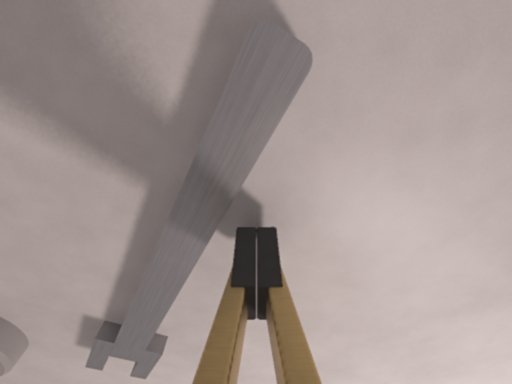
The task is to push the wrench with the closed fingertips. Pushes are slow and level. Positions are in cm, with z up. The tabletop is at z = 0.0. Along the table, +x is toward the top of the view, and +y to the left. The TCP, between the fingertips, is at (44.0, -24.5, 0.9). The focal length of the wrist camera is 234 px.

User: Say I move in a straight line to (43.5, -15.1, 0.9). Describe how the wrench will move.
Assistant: It slides, and turns counterclockwise by about 30° (seen from above).
